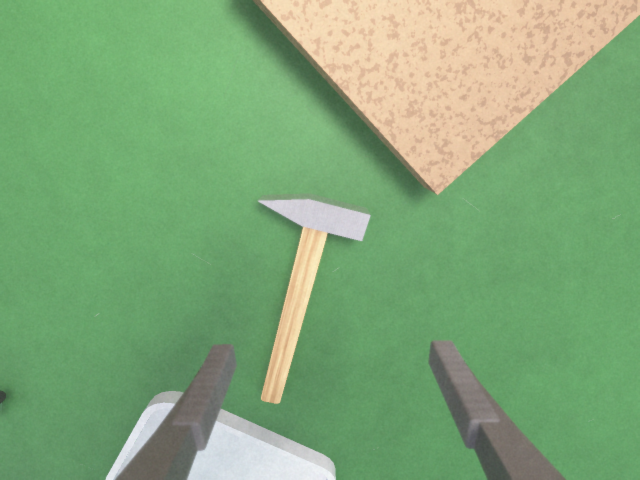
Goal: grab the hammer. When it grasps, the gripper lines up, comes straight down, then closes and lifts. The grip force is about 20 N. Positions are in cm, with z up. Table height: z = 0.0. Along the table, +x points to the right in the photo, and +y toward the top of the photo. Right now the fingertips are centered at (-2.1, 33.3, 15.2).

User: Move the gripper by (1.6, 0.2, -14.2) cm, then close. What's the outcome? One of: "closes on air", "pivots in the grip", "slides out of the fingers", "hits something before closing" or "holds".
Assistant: hits something before closing

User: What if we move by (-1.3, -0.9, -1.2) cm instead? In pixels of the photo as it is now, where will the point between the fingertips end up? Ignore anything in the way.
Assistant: (299, 349)

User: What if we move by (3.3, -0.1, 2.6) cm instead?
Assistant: (451, 423)

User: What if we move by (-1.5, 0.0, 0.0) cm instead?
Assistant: (290, 353)

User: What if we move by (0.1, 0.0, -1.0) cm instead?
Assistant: (333, 336)
